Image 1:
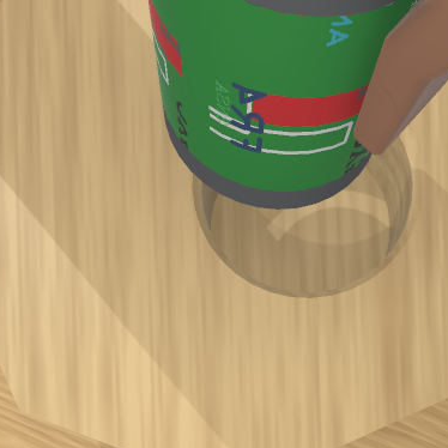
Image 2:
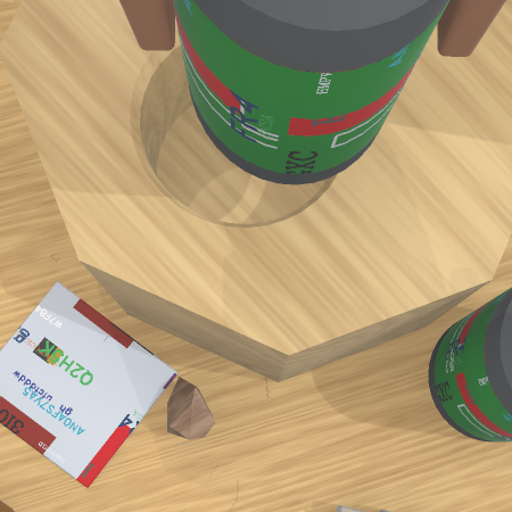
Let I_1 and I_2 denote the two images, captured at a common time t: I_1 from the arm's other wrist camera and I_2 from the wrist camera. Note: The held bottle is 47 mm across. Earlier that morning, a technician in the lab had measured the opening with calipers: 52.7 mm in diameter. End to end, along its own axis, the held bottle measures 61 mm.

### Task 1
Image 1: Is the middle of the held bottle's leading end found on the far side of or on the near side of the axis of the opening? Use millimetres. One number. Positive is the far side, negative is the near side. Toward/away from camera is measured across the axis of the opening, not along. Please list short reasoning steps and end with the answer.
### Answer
Image 1: leading end at (272, 117), opening at (307, 182)
Image 2: leading end at (290, 81), opening at (241, 119)
Let g be the gap along the axis, d the offset away from image 1's camera, and s the offset to the right in image 1
s ≈ -9.6 mm
In image 1 it looks 11.1 mm out along the axis: 0.53 g + 0.85 d + 0.06 s = 11.1
In image 2 it looks 7.2 mm out along the axis: 0.62 g - 0.65 d - 0.45 s = 7.2
Solving: g = 11.5 mm, d = 6.6 mm
Answer: 6.6
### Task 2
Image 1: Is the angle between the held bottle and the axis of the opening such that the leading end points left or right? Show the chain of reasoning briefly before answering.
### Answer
Leading end at (272, 117)
20 mm back along its center line: (284, 19)
If it were straight, that would be at (274, 32)
The difference has a component of 8.8 px right
At about 5.64 px/mm, that's 8.8 / 5.64 = 1.6 mm
Its top leans asin(1.6 / 20) = 5° that way, so its leading end points left
Answer: left
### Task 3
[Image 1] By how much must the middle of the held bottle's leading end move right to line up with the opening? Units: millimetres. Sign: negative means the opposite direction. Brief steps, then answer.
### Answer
Leading end at (272, 117), opening at (307, 182)
Gap along the axis ≈ 11.6 mm
Pushed straight in, it lands at (271, 153)
Its miss has a component of 39.1 px left
Scale that way ≈ 4.07 px/mm
Offset = 39.1 / 4.07 = 9.6 mm
Answer: 9.6
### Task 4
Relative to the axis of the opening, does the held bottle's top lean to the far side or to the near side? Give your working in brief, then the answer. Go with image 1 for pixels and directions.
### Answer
If it were straight, the held bottle would be seen about 37° from end-on
It's seen about 45° from end-on
Its top leans 45 - 37 = 8° to the far side, so its leading end points to the near side
Answer: far side
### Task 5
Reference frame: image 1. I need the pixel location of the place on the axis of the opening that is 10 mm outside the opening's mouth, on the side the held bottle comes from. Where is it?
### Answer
(312, 155)
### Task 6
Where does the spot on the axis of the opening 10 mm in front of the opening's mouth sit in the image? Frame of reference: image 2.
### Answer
(240, 86)
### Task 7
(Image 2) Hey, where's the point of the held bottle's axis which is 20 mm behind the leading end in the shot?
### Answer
(301, 7)
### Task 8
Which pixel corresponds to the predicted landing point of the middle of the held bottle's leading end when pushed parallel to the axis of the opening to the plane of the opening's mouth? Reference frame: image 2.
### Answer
(286, 119)
